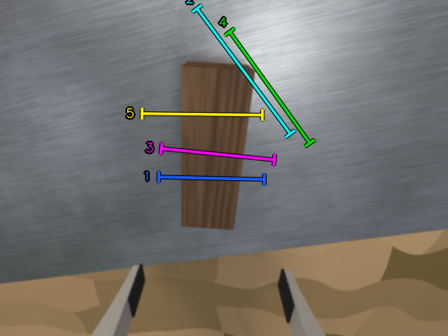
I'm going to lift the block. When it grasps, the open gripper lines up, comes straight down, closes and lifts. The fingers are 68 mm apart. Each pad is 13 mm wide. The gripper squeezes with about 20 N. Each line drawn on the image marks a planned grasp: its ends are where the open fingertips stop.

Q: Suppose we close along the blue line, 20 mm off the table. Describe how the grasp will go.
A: It's held firmly, and lifts cleanly.
